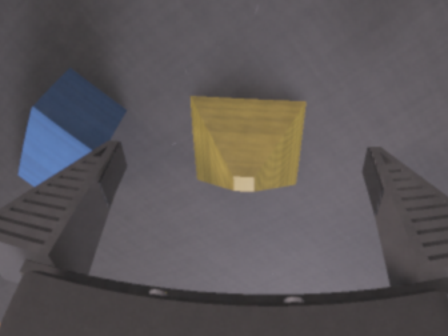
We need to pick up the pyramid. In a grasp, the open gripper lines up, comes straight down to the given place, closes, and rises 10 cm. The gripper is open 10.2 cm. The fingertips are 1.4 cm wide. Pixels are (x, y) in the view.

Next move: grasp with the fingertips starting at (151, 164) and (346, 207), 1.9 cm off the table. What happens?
It slips out of the fingers as they lift.
